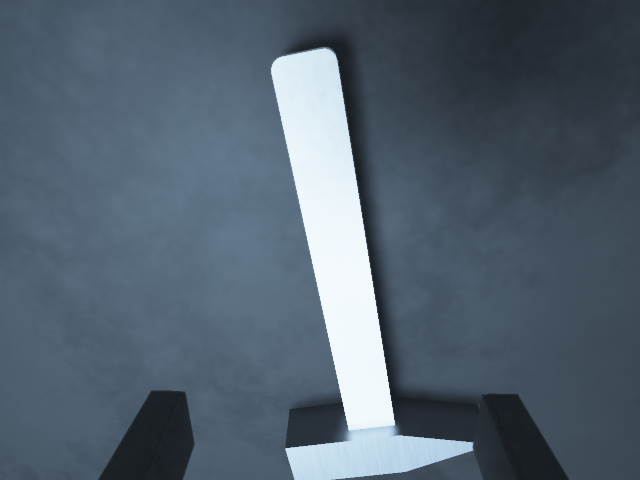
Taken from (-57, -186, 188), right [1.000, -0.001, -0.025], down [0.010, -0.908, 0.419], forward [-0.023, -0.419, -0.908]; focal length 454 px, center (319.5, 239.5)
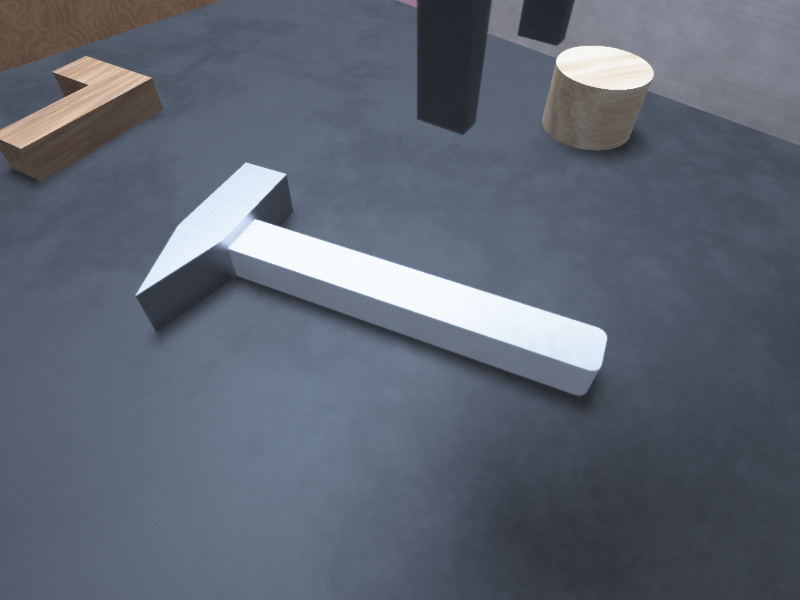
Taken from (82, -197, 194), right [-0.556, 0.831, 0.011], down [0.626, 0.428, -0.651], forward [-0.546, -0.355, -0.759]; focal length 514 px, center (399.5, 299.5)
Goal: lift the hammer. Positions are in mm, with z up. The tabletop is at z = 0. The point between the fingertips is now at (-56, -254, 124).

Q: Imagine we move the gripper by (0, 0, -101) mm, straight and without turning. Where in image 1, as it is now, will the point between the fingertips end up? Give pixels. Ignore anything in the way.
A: (332, 220)

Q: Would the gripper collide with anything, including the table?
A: No

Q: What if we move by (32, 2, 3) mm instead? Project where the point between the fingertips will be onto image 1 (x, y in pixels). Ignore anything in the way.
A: (505, 425)

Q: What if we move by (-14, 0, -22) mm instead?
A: (271, 347)

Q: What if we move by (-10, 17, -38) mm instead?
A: (293, 254)
